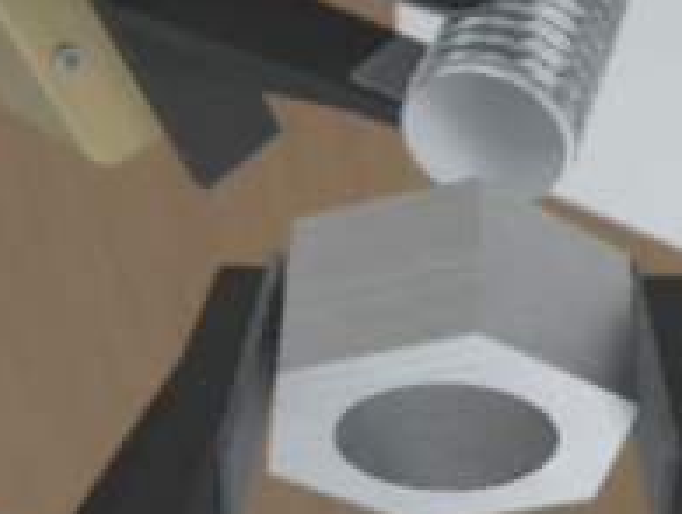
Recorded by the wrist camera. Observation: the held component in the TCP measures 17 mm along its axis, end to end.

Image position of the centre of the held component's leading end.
[450, 288]
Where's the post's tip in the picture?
[483, 140]
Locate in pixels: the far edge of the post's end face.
[461, 195]
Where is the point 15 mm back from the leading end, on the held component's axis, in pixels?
[446, 421]
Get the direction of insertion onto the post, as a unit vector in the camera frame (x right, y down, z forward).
[0.27, -0.66, 0.70]
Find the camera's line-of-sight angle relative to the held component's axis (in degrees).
55°
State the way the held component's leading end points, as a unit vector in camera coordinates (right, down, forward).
[0.00, -0.78, 0.62]
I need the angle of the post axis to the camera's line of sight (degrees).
43°
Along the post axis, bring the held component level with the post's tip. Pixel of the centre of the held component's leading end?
[496, 178]
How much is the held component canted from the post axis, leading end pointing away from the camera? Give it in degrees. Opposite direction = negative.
-4
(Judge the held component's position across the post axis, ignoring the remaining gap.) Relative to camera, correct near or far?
Near
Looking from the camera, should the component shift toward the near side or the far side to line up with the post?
Near side
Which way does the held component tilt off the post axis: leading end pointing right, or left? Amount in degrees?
Left, 17°
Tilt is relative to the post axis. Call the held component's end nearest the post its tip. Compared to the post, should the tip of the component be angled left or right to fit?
Right.
